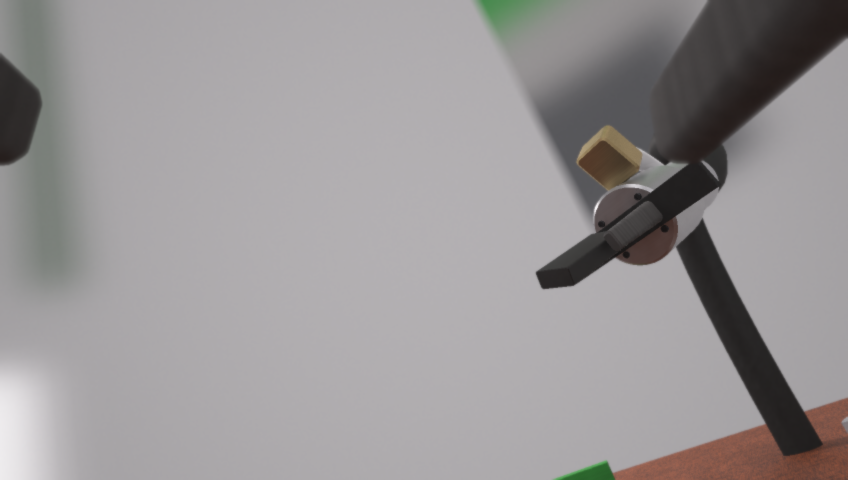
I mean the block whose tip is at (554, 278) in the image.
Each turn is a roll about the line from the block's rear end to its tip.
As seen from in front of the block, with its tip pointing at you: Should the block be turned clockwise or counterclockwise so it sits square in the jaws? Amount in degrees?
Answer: 22° counterclockwise
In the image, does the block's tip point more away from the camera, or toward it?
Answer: toward
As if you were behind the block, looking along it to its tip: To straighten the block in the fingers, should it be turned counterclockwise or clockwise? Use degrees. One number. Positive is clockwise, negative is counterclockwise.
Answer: 22
